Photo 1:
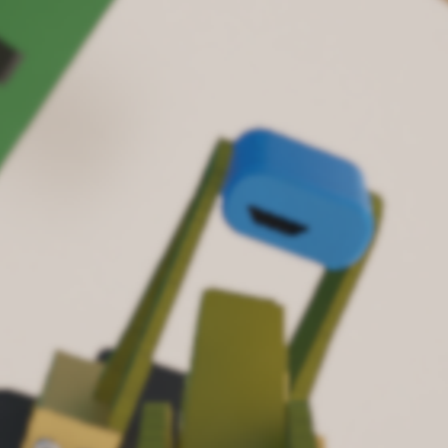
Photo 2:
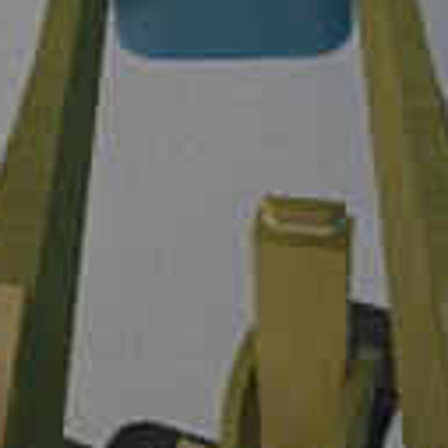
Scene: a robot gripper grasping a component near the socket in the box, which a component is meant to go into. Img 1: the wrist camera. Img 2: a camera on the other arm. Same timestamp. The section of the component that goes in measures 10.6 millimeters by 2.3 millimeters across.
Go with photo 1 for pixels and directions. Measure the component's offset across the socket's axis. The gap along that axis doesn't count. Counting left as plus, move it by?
-5 mm
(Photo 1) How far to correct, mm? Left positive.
-5 mm
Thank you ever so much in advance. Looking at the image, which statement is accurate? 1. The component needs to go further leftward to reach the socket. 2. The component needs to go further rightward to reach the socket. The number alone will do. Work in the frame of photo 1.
2
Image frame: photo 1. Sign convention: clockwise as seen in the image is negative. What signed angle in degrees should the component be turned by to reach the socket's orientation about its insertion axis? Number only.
-11
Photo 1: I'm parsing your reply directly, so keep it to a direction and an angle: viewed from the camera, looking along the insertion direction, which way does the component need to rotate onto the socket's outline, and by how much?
clockwise 11°
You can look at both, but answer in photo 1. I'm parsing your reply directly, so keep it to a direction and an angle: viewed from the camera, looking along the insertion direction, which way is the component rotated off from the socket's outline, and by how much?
counterclockwise 11°
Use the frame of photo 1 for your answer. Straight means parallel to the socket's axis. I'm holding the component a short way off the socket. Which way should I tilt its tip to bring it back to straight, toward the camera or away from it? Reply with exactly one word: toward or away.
toward
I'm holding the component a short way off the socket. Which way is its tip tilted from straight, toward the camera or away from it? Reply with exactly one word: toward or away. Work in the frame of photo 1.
away
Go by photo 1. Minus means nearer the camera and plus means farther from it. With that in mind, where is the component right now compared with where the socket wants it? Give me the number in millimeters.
-2 mm
